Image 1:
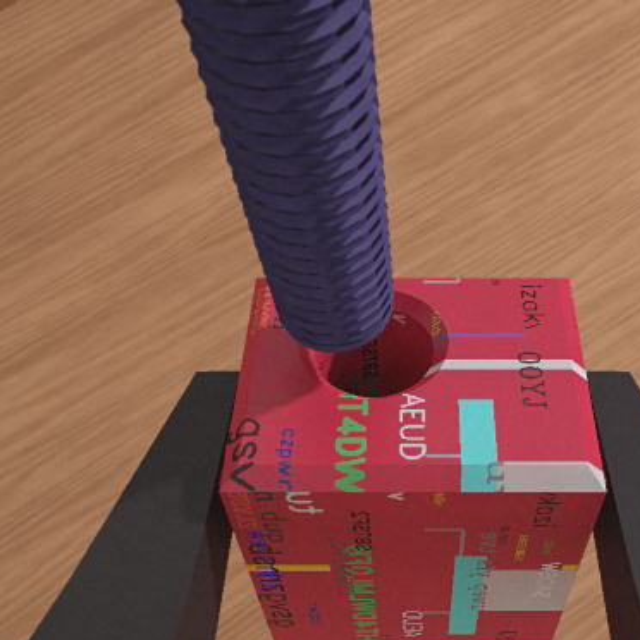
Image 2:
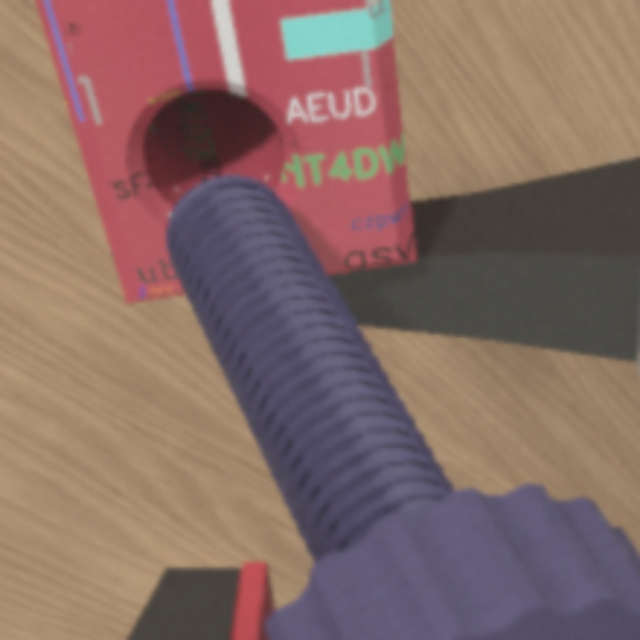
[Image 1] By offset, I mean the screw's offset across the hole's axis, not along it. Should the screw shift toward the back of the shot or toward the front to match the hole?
Toward the front

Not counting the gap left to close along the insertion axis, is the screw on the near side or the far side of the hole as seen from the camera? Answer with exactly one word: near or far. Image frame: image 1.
far

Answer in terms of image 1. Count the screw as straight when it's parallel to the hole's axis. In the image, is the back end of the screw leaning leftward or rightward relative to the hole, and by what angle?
Leftward, 3°

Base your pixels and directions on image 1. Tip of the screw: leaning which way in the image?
Right

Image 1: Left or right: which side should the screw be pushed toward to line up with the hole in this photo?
right

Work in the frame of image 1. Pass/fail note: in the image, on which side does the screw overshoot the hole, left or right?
Left

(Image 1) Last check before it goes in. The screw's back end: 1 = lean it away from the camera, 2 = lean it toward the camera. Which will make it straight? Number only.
1
